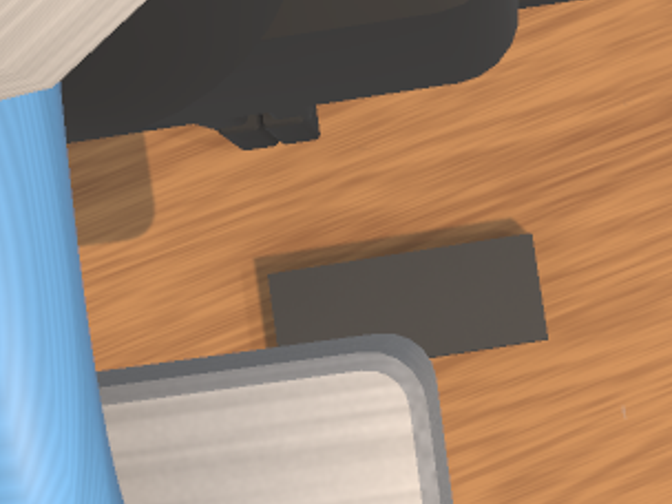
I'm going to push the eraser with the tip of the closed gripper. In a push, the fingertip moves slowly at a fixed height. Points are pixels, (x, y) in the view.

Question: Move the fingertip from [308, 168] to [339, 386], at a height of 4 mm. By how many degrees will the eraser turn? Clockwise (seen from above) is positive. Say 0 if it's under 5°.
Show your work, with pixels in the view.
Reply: In the view, it goes mostly down.
The center of mass is at [410, 307].
The push's line passes left of the center of mass.
Pushing down, left of the center of mass, turns it counterclockwise.
Answer: -53
